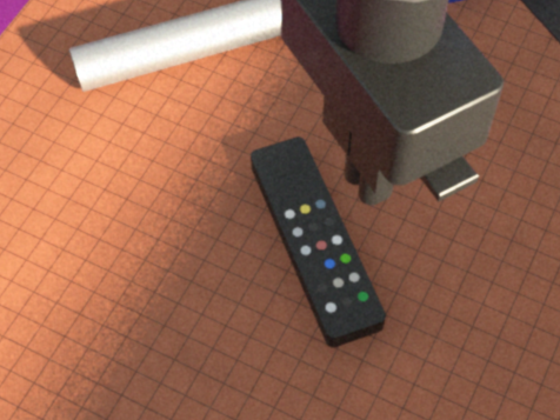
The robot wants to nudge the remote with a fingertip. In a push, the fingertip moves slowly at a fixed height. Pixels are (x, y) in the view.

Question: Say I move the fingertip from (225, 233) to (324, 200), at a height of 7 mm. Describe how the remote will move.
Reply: It slides, and turns clockwise by about 30° (seen from above).
